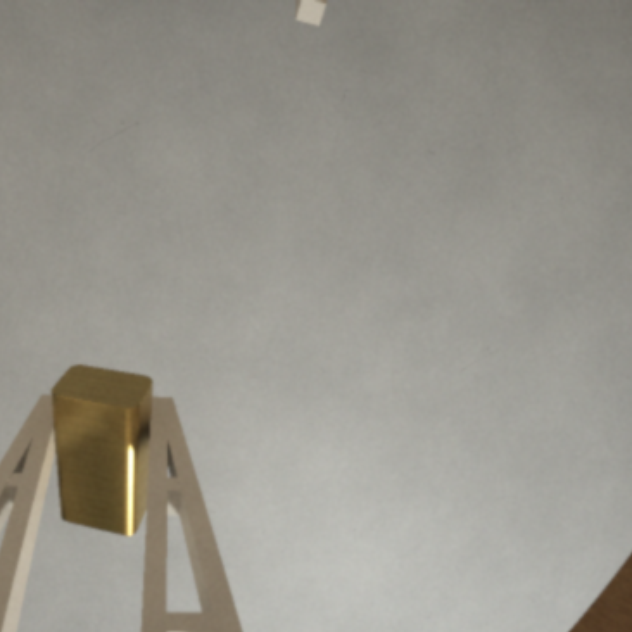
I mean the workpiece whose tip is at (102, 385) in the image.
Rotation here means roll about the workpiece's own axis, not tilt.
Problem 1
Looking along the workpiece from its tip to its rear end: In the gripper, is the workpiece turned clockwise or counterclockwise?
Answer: clockwise
